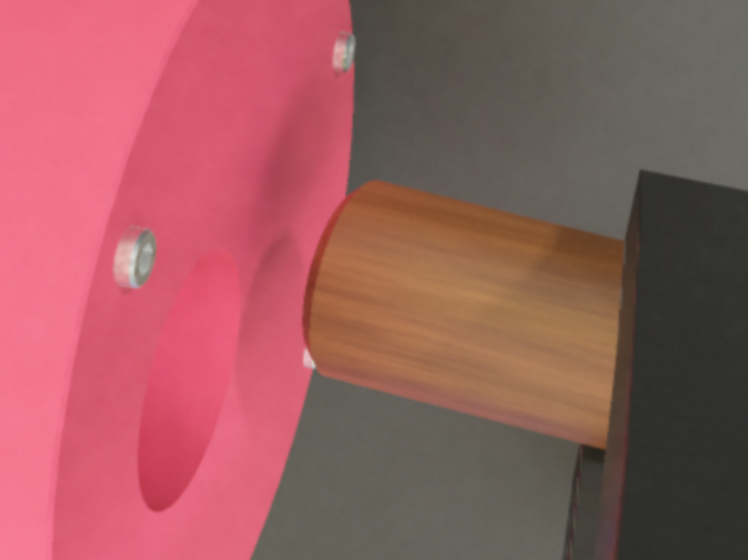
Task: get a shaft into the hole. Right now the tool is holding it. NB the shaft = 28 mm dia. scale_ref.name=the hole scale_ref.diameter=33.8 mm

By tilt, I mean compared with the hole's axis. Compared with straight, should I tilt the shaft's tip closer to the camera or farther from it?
Closer to the camera.
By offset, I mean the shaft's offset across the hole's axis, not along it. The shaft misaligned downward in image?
No
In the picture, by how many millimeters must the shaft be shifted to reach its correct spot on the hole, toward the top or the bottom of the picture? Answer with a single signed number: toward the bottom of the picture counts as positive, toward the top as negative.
+17.0 mm
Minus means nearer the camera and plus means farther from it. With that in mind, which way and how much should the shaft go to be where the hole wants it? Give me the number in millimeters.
-13.2 mm
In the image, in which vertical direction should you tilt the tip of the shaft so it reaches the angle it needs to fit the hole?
Down
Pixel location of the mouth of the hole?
(193, 378)
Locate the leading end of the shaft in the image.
(341, 274)
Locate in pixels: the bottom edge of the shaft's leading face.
(317, 358)
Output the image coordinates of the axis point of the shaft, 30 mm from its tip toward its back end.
(548, 327)
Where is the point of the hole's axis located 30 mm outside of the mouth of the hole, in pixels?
(429, 423)
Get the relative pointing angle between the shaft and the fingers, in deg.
79°
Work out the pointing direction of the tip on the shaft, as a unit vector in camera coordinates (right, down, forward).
[-0.97, -0.24, 0.10]
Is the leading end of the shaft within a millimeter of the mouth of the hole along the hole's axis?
No
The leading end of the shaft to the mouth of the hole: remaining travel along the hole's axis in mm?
12.5 mm
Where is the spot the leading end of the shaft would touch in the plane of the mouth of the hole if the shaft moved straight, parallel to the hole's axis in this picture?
(250, 256)
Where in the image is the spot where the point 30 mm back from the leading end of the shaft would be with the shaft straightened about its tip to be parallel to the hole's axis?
(554, 317)
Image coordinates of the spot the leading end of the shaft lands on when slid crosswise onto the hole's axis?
(292, 397)
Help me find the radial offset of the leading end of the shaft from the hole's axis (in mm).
21.6 mm
